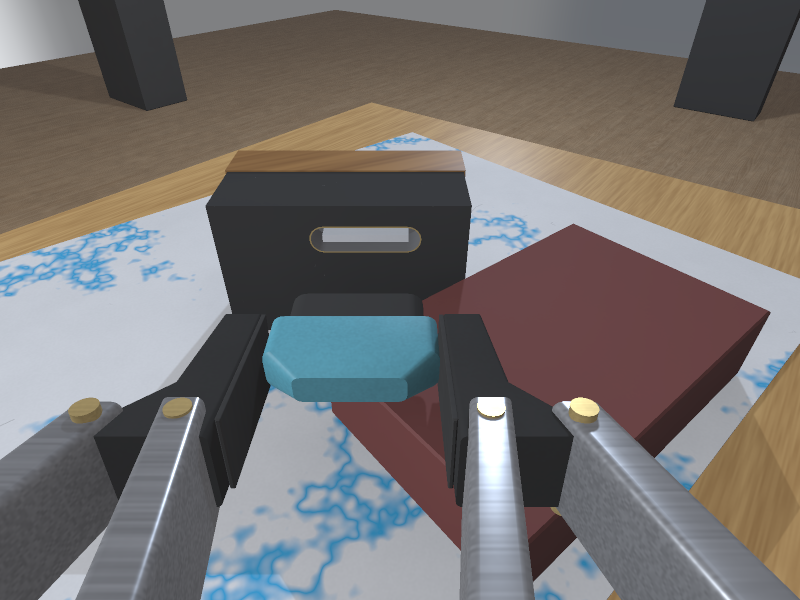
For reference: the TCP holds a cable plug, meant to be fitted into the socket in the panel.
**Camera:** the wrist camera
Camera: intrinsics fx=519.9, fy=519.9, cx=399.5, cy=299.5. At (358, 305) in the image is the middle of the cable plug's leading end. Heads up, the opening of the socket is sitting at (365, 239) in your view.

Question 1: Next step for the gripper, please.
It's lined up and straight, so push it straight in.
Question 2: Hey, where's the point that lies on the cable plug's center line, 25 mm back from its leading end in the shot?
(351, 376)
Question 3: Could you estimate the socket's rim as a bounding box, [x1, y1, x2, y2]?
[310, 227, 419, 251]
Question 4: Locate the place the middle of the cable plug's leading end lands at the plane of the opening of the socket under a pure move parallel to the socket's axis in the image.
(365, 240)
